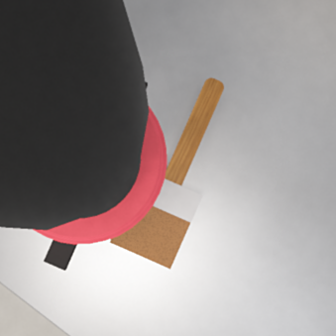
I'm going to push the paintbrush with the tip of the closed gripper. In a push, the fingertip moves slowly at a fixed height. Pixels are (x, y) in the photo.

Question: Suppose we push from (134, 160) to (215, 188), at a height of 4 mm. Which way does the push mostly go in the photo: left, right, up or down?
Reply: right

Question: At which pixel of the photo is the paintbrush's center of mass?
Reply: (168, 188)

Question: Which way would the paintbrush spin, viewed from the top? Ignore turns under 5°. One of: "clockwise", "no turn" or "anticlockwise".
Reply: clockwise
